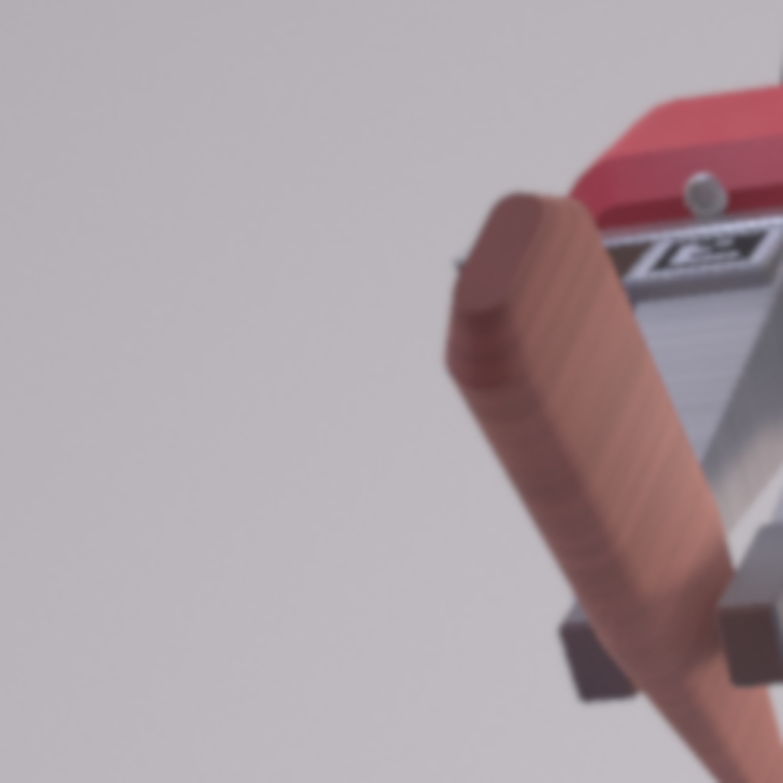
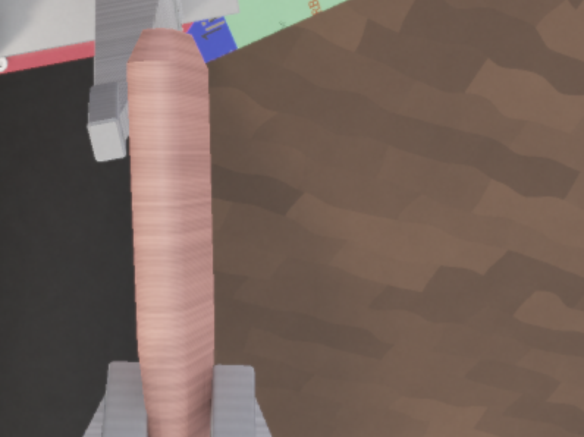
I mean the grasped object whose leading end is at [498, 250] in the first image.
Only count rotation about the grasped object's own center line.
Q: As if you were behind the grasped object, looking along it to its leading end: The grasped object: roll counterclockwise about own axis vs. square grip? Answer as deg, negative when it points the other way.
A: +19

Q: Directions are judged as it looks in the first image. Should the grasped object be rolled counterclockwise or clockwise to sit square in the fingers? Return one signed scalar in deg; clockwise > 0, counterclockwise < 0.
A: -19

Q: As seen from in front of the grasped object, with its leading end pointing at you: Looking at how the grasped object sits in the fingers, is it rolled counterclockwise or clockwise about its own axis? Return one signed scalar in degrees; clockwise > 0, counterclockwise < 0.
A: +19
